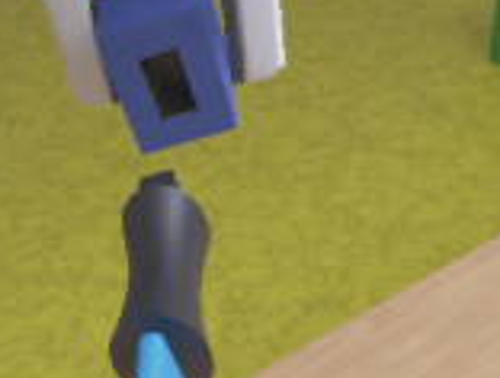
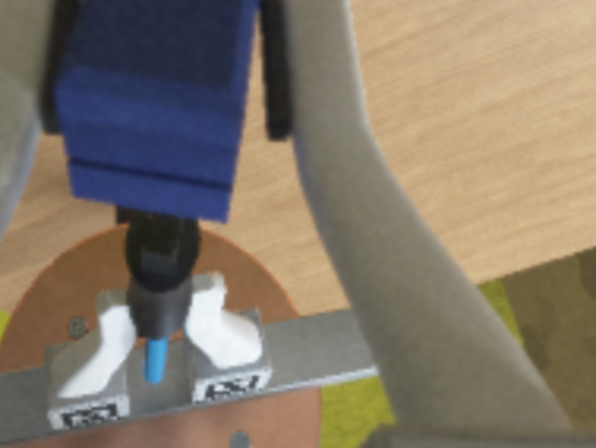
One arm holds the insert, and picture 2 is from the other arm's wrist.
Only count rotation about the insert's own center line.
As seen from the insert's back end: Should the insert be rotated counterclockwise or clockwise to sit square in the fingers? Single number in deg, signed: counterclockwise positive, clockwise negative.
-20
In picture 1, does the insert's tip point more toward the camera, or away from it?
away
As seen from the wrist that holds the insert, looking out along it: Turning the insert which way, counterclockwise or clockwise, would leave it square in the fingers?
clockwise
